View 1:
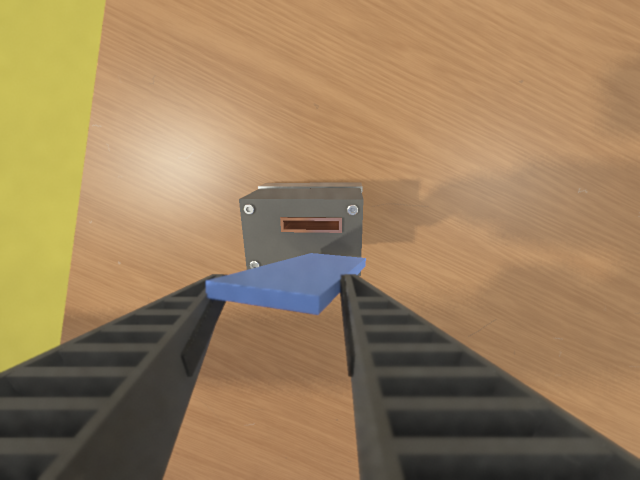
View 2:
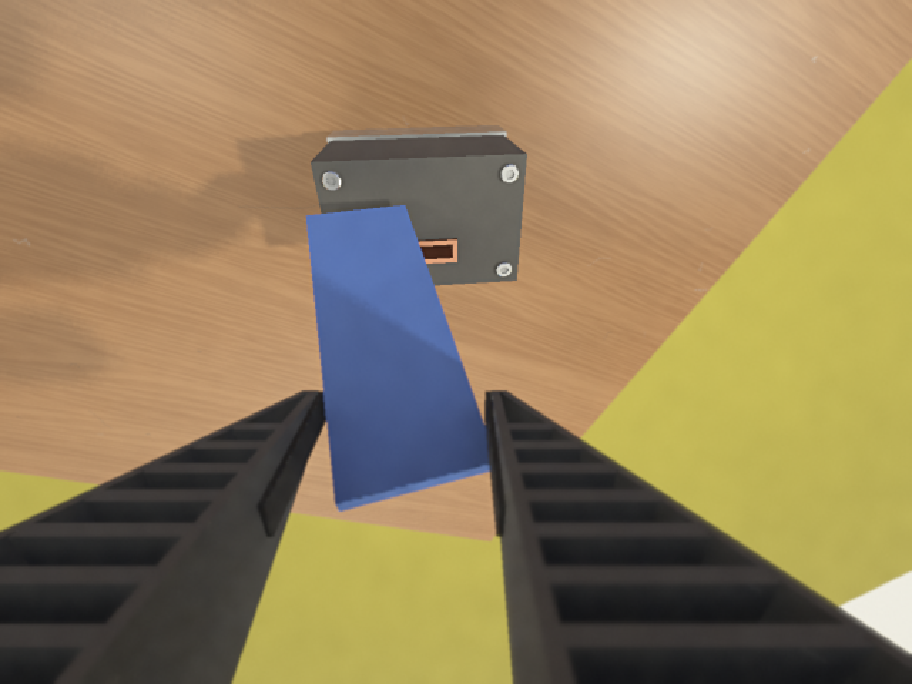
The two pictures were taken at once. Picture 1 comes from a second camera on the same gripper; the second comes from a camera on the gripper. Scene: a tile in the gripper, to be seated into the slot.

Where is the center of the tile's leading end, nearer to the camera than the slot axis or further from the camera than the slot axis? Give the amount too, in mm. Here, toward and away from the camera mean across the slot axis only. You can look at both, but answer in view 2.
nearer, 12.6 mm
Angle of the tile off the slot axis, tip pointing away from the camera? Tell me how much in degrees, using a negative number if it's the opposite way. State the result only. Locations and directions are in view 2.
-14
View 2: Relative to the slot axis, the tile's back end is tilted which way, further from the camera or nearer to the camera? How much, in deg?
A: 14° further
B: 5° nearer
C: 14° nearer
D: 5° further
A
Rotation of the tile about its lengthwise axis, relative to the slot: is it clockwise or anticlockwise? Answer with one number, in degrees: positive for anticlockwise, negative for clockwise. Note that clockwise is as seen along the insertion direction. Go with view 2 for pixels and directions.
-1
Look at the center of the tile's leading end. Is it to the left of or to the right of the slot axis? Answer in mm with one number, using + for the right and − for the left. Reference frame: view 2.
-18.3
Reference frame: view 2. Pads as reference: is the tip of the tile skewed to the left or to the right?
left
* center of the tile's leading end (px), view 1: (337, 259)
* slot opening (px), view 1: (310, 225)
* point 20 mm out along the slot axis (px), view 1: (305, 236)
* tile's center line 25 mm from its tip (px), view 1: (325, 265)
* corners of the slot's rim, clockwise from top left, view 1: (283, 220), (339, 220), (339, 230), (283, 229)
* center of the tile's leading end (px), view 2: (357, 216)
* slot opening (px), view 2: (410, 253)
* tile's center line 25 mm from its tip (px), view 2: (369, 268)
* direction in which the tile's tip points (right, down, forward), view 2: [-0.28, -0.76, 0.59]
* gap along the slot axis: 7.8 mm
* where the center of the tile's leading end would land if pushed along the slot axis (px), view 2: (360, 208)
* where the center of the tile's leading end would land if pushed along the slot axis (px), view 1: (338, 254)
